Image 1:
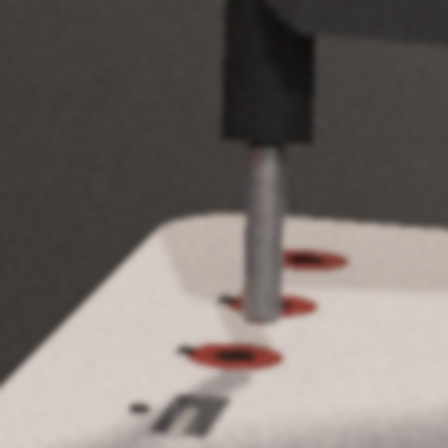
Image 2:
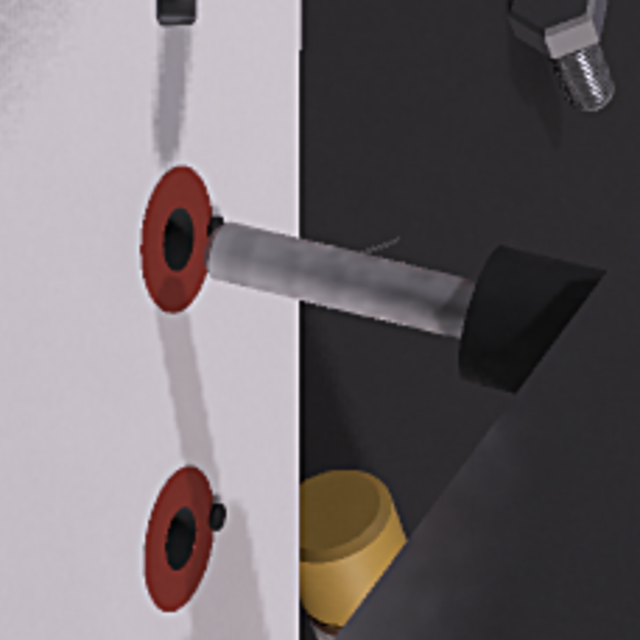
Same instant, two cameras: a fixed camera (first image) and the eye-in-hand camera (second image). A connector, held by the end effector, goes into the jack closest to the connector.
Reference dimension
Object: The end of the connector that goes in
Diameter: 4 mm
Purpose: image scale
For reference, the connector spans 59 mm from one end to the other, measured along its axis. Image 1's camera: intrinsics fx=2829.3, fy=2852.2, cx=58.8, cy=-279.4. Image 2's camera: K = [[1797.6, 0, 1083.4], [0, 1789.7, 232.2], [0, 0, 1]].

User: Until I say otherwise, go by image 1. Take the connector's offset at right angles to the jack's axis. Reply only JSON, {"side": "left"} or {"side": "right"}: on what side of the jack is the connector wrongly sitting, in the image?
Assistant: {"side": "right"}

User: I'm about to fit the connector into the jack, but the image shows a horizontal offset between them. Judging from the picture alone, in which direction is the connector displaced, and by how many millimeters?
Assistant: Right, 2.6 mm.

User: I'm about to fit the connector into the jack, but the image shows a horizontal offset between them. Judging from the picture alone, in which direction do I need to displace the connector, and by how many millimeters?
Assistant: Left, 2.6 mm.

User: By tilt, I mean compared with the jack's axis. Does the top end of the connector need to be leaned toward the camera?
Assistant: Yes

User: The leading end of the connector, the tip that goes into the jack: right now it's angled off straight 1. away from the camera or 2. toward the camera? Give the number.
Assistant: 2

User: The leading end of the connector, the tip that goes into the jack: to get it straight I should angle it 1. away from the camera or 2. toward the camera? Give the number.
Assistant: 1
